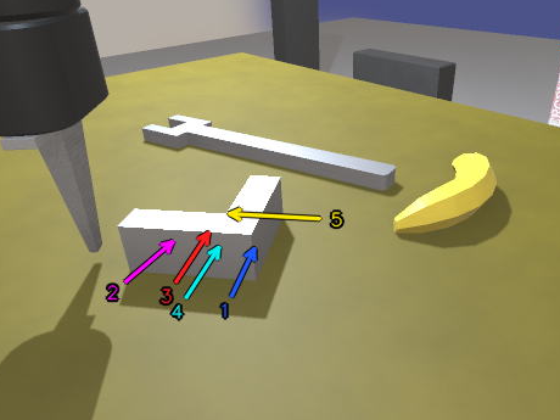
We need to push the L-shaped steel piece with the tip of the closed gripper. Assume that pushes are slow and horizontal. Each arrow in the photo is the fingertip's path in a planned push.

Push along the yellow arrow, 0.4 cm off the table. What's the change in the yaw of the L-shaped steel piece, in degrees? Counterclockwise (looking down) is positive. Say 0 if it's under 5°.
37
